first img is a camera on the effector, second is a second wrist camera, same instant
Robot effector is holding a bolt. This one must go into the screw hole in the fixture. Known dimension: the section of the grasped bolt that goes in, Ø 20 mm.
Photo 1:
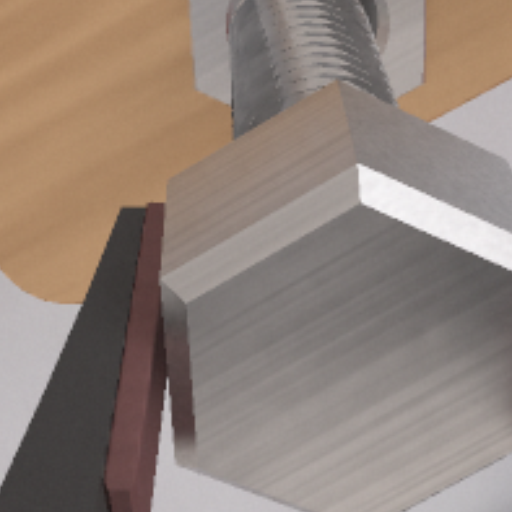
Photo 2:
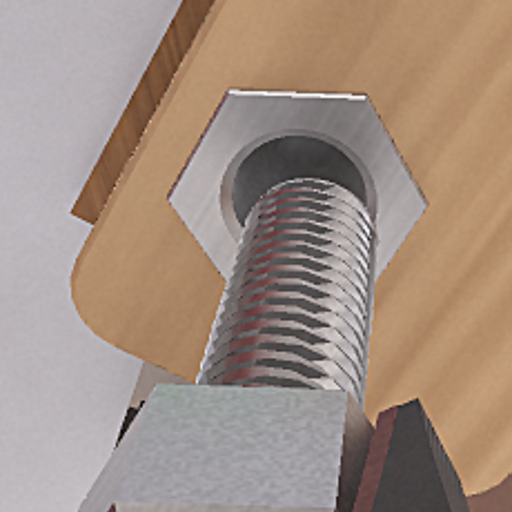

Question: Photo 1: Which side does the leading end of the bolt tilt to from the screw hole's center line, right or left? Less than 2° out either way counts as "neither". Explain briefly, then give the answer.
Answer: Leading end at (298, 31)
50 mm back along its center line: (331, 205)
If it were straight, that would be at (295, 218)
The difference has a component of 35.4 px right
At about 9.84 px/mm, that's 35.4 / 9.84 = 3.6 mm
Its back end leans asin(3.6 / 50) = 4° that way, so its leading end points left
So: left
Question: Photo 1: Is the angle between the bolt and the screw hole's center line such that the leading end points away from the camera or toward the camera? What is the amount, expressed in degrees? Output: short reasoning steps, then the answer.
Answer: If it were straight, the bolt would be seen about 22° from end-on
It's seen about 21° from end-on
Its back end leans 22 - 21 = 1° toward the camera, so its leading end points away from the camera
So: 1° away
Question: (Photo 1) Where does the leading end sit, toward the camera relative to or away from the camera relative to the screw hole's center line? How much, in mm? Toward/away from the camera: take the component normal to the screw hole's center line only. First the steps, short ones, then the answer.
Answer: Photo 1: leading end at (298, 31), screw hole at (307, 25)
Photo 2: leading end at (312, 235), screw hole at (299, 203)
Let g be the gap along the axis, d the offset away from photo 1's camera, and s the offset to the right in photo 1
s ≈ -1.3 mm
In photo 1 it looks 0.9 mm out along the axis: 0.38 g + 0.93 d + 0.01 s = 0.9
In photo 2 it looks 4.4 mm out along the axis: 0.4 g - 0.74 d + 0.54 s = 4.4
Solving: g = 8.3 mm, d = -2.4 mm
So: 2.4 mm toward
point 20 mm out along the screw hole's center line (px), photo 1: (308, 82)
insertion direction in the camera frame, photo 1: [-0.01, -0.38, 0.92]
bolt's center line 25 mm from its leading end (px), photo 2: (294, 326)
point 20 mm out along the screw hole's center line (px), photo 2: (291, 260)
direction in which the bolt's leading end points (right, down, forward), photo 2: [-0.05, -0.55, 0.84]
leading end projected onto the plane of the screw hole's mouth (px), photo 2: (314, 212)
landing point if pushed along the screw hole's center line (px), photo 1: (298, 10)
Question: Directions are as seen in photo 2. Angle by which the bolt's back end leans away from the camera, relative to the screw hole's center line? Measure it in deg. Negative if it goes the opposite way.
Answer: 4
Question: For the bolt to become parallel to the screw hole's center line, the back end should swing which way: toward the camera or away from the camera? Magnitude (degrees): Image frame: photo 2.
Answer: 4° toward
